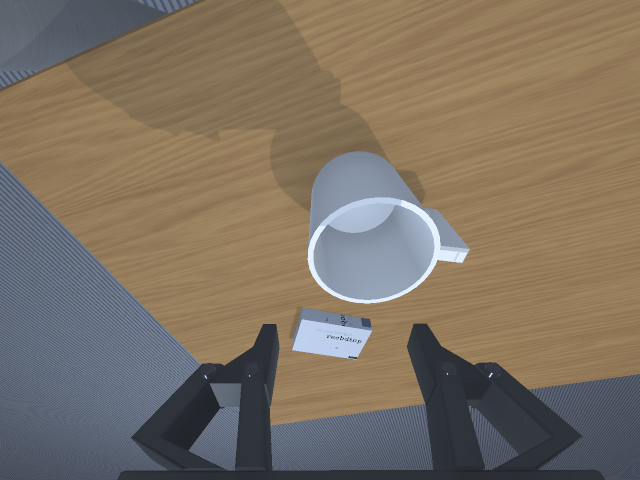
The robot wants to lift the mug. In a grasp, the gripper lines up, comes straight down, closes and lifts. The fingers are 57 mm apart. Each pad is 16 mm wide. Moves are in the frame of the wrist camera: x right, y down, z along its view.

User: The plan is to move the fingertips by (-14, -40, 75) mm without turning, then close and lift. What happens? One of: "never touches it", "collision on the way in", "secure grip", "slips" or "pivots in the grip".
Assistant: secure grip

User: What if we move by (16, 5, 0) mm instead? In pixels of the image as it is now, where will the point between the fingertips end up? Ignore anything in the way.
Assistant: (381, 347)

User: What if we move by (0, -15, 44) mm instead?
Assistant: (337, 284)
